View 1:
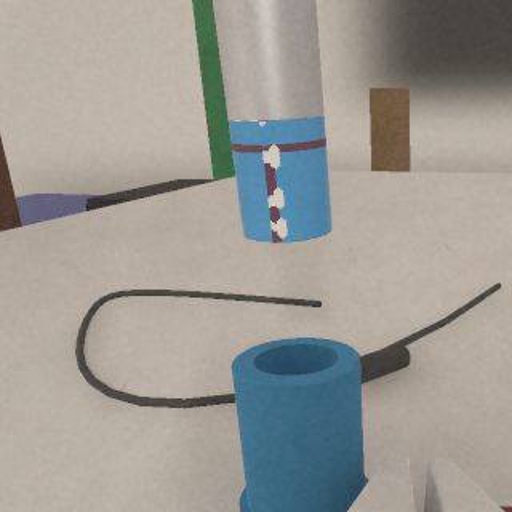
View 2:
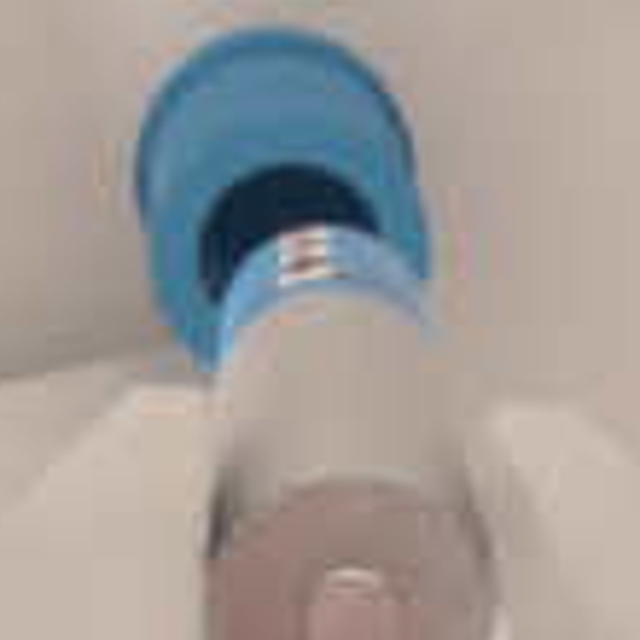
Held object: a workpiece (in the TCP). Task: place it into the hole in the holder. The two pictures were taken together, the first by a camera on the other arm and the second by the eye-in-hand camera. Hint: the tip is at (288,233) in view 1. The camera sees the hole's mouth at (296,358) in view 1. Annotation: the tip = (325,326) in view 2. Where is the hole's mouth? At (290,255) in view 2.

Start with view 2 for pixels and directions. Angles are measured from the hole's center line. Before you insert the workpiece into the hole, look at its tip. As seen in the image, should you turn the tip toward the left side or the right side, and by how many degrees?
The left side, 2 degrees

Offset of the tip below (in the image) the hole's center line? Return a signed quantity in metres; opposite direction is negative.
0.000

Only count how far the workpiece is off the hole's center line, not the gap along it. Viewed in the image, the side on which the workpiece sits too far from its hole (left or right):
Right

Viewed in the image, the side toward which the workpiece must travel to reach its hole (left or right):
Left

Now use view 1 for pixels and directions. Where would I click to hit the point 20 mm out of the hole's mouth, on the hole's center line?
(289,269)

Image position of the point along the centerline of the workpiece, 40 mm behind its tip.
(265,10)

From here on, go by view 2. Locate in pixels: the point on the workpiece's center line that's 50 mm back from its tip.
(343,526)

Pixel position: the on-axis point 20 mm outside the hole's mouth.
(301,309)

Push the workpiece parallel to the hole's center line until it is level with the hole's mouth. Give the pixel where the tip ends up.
(308,250)

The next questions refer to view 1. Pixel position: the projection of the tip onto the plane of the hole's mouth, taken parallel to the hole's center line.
(297,355)
